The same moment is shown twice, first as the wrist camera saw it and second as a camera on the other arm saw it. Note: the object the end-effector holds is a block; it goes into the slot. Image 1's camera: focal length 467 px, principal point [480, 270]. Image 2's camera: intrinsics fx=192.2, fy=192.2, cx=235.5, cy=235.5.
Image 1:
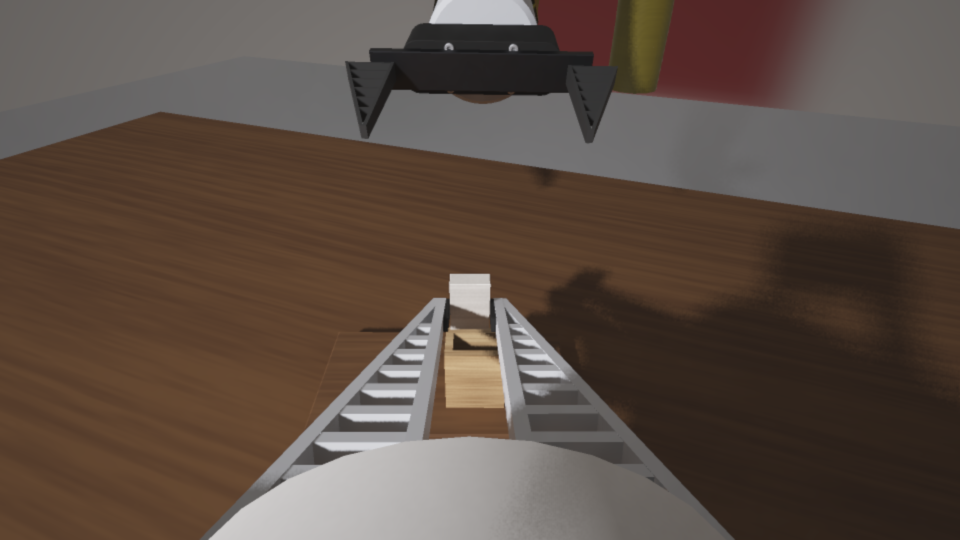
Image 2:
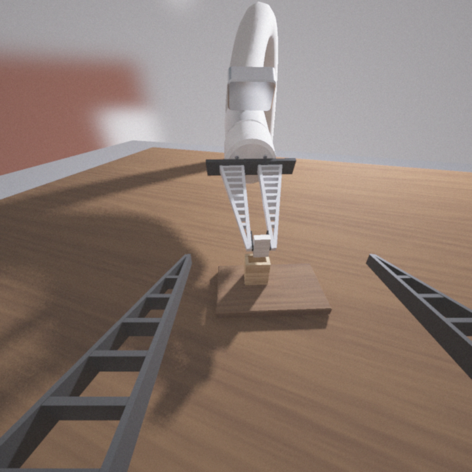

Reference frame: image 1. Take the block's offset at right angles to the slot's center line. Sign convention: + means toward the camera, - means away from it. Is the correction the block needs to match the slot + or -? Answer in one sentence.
The correction is +.

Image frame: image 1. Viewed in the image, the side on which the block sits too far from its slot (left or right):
Left

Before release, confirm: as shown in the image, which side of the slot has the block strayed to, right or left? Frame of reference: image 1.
Left
